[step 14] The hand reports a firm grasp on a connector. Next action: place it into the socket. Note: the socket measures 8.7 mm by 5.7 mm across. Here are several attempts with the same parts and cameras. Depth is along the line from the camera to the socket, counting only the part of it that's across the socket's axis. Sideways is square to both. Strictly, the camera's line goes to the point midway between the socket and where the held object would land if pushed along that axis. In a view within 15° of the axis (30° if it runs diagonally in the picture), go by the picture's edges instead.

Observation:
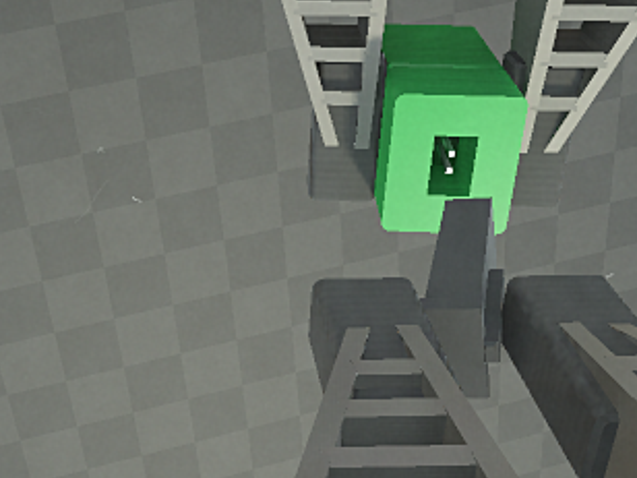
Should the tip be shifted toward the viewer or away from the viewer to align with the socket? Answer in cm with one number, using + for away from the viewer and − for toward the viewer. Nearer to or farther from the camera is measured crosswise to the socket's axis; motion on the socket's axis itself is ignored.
0.2

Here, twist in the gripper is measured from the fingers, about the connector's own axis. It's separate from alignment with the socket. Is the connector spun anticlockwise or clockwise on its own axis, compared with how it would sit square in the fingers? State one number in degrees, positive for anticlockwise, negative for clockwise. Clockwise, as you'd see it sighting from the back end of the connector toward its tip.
12

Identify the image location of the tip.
(471, 229)

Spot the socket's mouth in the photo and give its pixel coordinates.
(452, 166)

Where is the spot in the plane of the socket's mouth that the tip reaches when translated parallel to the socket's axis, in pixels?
(441, 157)

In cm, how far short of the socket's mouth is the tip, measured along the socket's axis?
2.1 cm

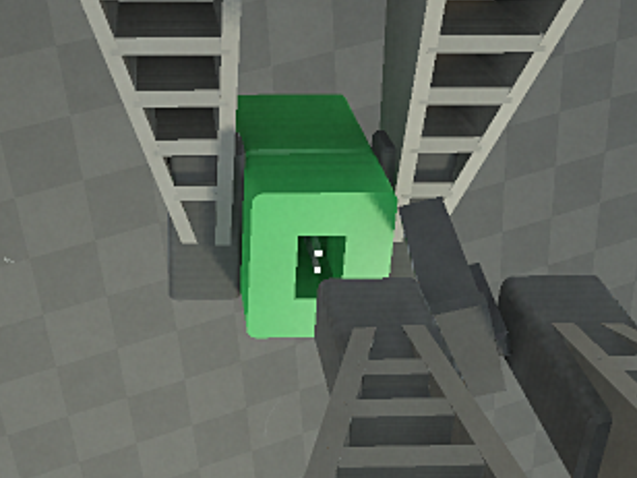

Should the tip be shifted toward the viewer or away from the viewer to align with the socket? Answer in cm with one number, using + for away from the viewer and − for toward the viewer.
0.1

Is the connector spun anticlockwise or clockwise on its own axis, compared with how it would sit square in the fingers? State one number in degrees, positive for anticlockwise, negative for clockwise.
18

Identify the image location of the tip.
(426, 231)

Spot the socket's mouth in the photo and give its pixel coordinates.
(319, 267)

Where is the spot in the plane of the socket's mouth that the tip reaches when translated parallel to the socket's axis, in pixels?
(421, 222)

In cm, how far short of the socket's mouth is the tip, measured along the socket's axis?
0.2 cm

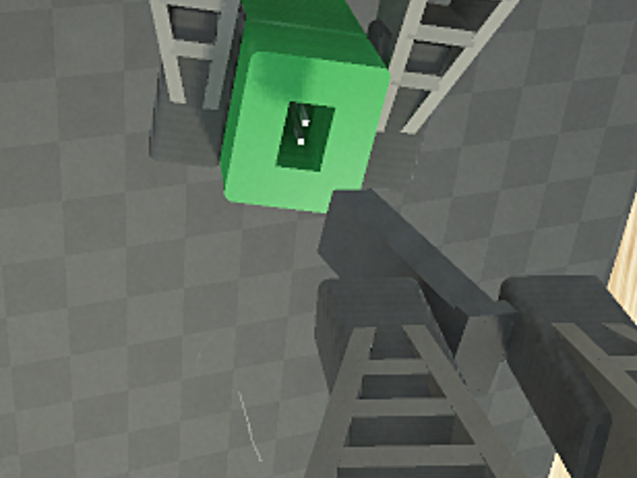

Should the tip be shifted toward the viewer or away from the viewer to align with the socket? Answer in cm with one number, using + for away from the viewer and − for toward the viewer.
-0.5

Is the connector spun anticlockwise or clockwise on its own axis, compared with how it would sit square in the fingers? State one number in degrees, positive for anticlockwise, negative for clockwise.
-9

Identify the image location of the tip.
(342, 219)

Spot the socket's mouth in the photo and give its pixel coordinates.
(304, 137)

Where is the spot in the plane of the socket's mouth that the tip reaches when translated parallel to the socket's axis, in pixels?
(325, 171)

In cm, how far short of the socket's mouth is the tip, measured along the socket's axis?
1.3 cm

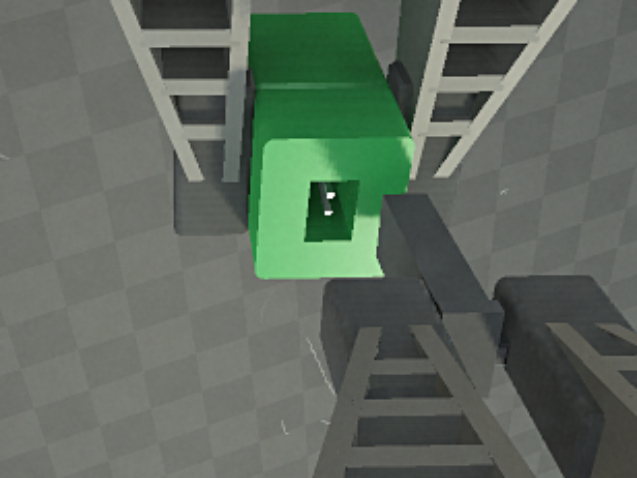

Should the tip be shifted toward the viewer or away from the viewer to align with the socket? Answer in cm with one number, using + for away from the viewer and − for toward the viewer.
-0.3

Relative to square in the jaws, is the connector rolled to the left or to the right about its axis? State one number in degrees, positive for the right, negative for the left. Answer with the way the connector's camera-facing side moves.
0

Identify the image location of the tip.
(400, 224)

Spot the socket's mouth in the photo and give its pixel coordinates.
(331, 211)

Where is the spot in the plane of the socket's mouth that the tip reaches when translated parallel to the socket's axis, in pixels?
(395, 211)

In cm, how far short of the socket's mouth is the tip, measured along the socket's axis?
0.2 cm

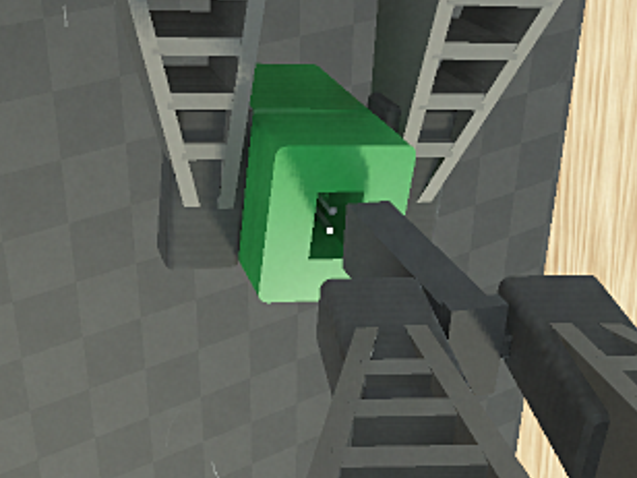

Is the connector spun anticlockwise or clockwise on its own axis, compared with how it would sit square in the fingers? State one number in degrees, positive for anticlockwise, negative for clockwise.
0

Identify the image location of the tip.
(363, 233)

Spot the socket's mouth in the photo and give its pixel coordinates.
(336, 226)

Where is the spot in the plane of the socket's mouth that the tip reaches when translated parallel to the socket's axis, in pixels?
(355, 223)

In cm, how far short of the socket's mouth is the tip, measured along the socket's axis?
0.3 cm

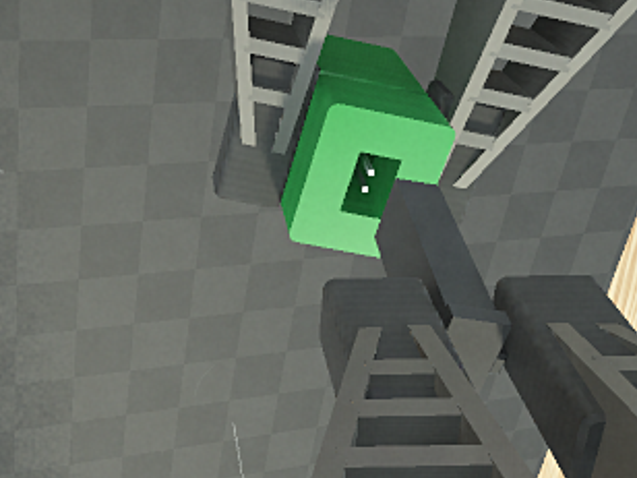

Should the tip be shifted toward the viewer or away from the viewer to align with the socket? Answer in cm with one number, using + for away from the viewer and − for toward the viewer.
0.3

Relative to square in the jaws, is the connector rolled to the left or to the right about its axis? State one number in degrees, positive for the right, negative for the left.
11

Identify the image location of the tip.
(405, 210)

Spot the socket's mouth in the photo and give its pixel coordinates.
(370, 186)

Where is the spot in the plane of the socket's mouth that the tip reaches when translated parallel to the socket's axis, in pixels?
(377, 156)

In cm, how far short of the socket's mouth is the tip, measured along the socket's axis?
1.5 cm

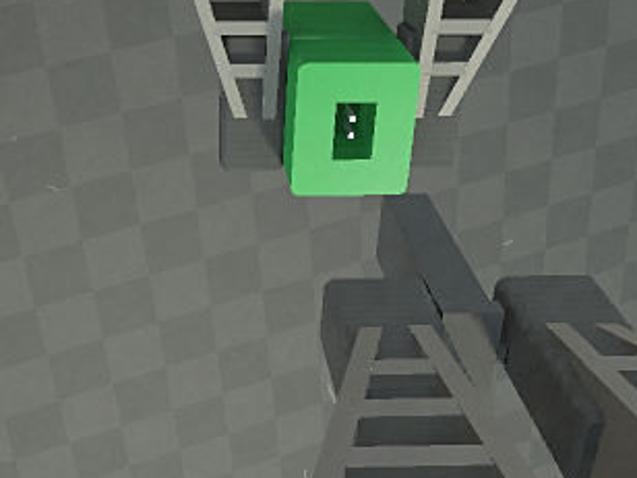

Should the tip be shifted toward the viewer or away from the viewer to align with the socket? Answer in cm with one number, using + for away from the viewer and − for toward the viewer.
0.0

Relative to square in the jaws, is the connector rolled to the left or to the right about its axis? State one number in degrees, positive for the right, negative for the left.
0

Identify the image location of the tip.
(400, 224)

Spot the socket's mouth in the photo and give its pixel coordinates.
(354, 131)

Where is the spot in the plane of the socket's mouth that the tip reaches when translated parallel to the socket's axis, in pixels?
(354, 131)

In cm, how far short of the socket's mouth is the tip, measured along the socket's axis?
2.8 cm

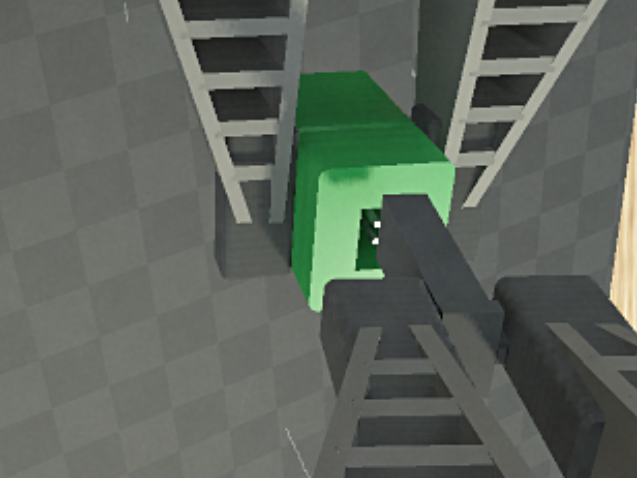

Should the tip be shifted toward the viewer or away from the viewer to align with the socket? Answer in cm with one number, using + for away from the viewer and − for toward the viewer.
0.5

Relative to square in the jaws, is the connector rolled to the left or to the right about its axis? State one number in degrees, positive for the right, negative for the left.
0

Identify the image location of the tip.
(400, 224)

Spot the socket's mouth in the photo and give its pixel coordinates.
(380, 238)

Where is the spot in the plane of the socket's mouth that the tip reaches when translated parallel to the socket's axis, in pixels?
(381, 199)

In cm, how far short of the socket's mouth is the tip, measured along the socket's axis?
0.6 cm
